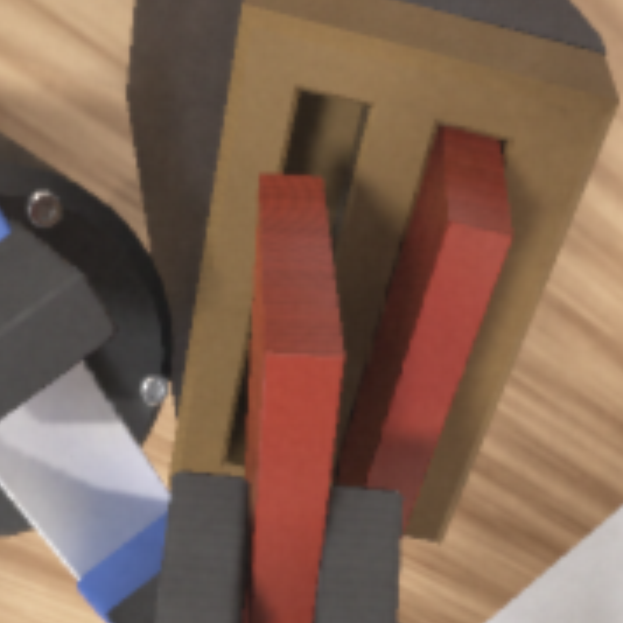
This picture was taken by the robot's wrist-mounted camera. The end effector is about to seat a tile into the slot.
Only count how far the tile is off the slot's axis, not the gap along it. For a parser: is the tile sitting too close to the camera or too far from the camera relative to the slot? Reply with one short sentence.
It is too far from the camera.

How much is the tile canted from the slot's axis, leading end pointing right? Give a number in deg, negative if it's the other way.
-6

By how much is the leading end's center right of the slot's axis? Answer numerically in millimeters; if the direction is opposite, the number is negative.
-0.2

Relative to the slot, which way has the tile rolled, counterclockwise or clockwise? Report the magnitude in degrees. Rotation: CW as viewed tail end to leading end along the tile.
8° counterclockwise
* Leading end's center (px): [276, 383]
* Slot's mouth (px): [287, 310]
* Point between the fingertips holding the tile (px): [285, 521]
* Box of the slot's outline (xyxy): [224, 91, 370, 477]
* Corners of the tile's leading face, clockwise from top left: [258, 171], [322, 175], [290, 543], [241, 541]
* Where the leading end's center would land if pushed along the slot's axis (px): [283, 332]
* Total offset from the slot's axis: 3.3 mm
